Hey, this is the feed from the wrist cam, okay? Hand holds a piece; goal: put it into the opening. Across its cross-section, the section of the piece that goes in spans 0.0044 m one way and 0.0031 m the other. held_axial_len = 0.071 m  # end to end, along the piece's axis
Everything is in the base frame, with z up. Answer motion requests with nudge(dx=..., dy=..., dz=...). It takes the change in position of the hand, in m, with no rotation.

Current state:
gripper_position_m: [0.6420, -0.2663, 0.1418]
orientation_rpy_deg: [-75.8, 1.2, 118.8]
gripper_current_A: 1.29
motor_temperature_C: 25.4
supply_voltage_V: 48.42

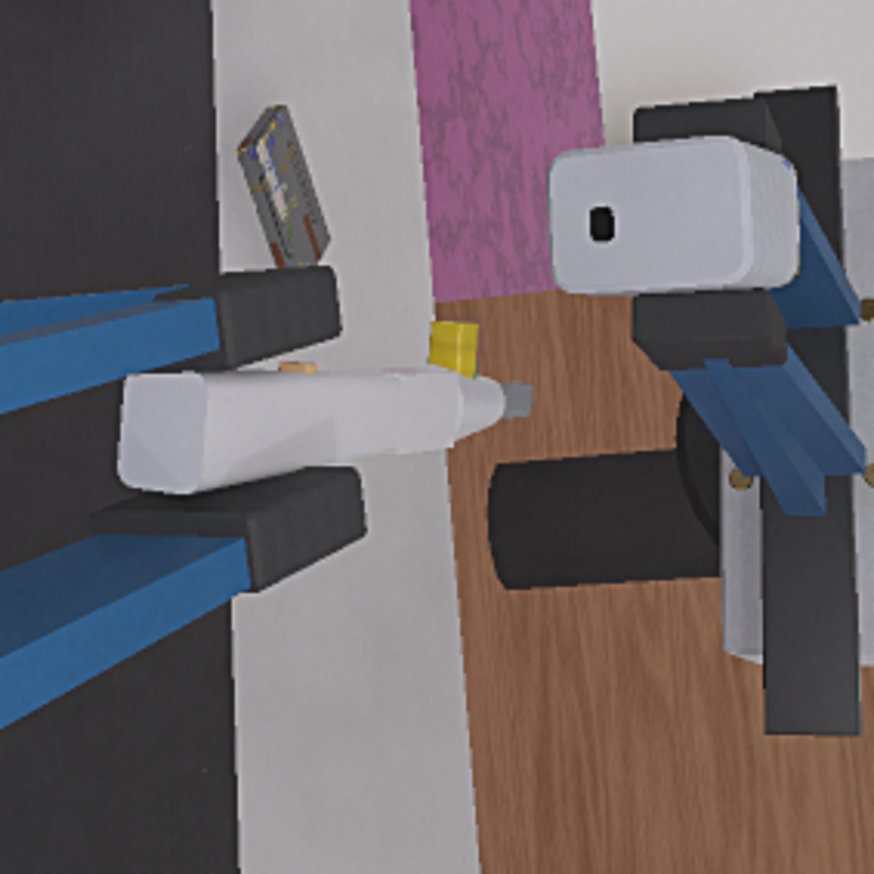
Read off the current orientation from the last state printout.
[-75.8, 1.2, 118.8]
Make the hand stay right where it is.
nudge(dx=0.0000, dy=0.0000, dz=0.0000)
